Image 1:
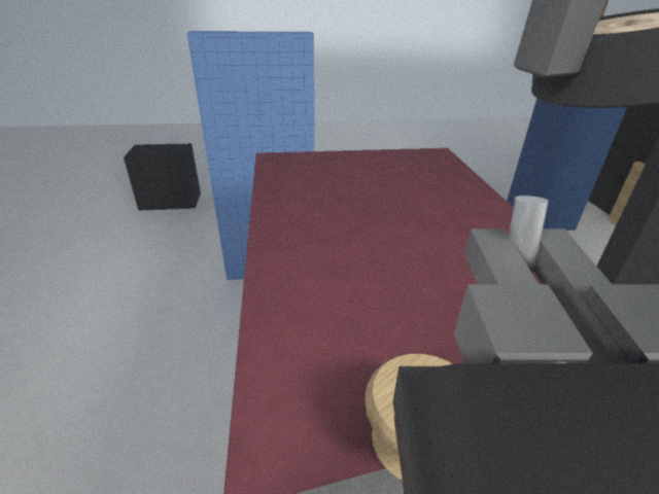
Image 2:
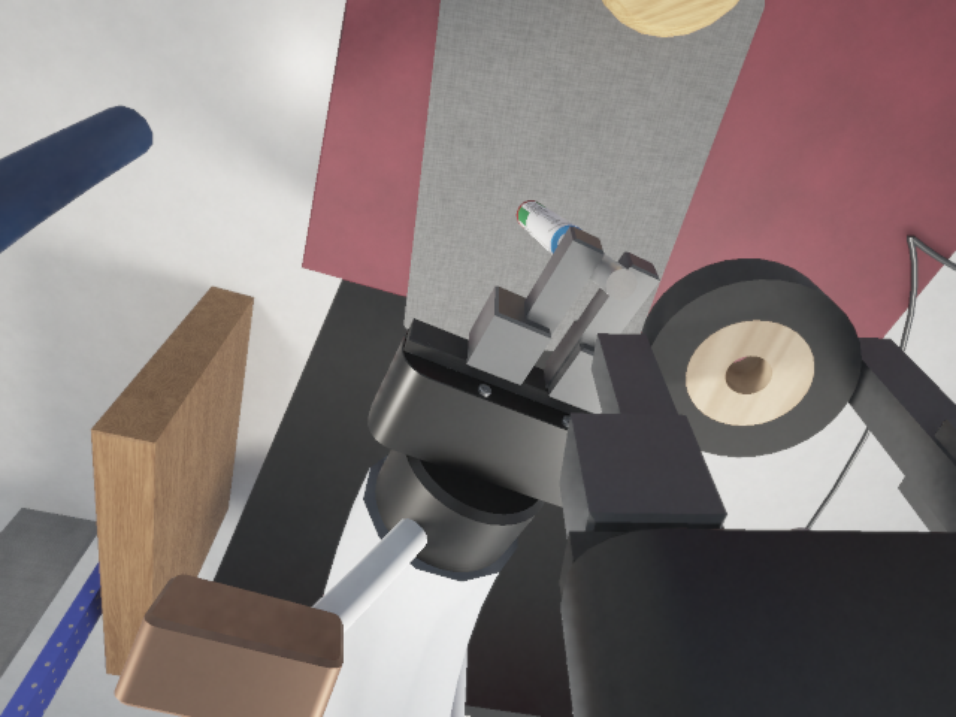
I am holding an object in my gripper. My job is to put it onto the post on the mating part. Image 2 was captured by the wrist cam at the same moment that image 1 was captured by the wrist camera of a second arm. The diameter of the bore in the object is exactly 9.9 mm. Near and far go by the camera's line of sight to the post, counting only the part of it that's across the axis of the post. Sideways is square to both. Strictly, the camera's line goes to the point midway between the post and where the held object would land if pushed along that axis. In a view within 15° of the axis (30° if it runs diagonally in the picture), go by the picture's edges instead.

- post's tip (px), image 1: x=531, y=199
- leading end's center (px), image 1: x=619, y=85
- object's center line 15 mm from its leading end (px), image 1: x=629, y=27
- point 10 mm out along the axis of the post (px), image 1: x=537, y=167
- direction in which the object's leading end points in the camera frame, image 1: [0.19, 0.83, 0.52]
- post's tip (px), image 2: x=621, y=284
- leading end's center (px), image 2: x=732, y=345
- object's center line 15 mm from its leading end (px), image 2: x=747, y=373
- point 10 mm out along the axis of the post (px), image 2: x=632, y=293
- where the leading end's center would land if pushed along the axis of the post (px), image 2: x=677, y=307
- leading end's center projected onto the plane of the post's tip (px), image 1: x=591, y=198

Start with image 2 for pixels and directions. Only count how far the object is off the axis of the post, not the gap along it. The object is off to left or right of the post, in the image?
Right

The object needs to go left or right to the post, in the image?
Left

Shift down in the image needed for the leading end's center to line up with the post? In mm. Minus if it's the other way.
-7.5

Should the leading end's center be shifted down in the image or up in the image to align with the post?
up

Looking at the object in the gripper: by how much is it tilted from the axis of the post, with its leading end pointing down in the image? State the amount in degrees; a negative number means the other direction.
-5.3
